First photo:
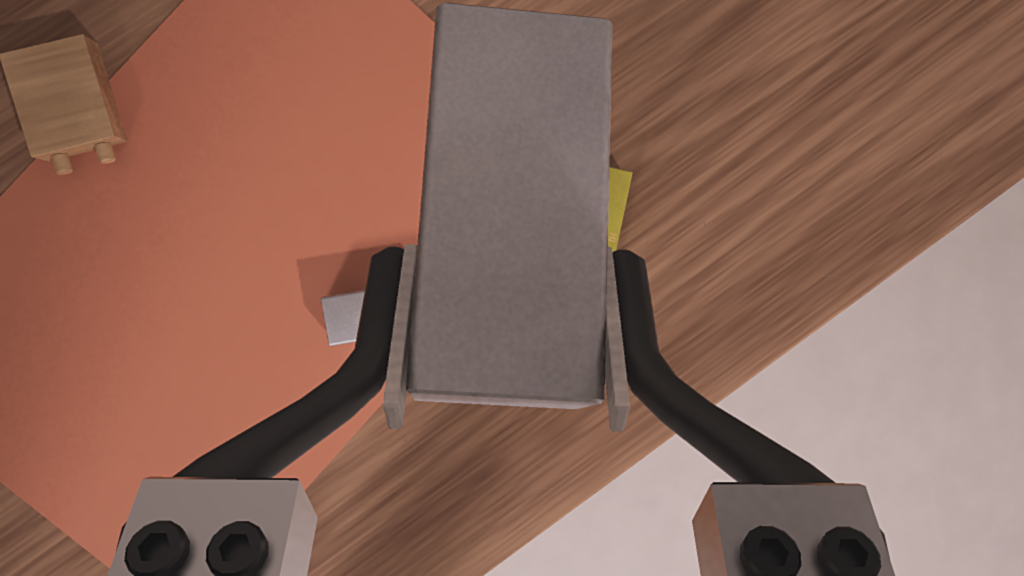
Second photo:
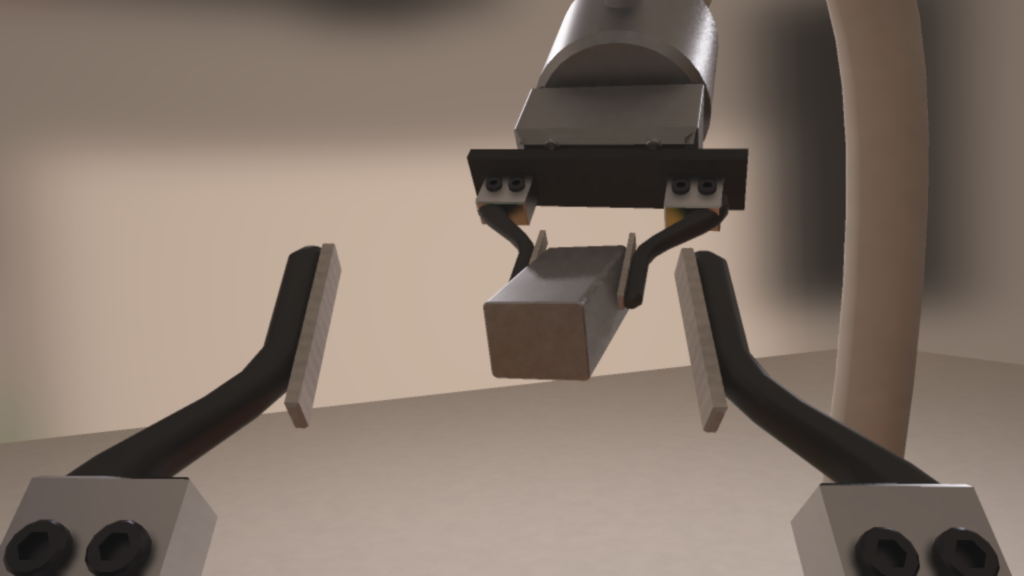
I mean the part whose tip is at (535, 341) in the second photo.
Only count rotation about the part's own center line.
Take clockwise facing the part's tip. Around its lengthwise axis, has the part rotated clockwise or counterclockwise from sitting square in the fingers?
counterclockwise
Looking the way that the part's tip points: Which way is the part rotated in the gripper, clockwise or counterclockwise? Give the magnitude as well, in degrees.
clockwise, 5°
